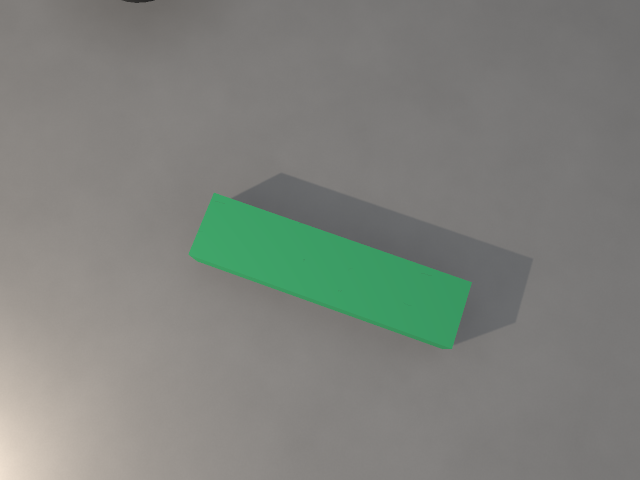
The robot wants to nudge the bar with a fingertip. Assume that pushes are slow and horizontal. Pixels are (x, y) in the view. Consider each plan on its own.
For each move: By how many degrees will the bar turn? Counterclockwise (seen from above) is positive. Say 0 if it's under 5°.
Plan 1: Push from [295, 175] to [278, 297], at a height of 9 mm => 33
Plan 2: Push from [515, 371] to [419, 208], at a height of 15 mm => 32
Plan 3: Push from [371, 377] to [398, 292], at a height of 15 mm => 17
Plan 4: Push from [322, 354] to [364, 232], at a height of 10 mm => 35
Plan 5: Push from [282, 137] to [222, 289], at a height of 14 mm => 34
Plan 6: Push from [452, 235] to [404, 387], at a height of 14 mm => -40
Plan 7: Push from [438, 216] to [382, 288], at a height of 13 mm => -16
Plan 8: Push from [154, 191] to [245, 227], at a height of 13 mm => 0
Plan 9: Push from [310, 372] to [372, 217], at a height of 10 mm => 41
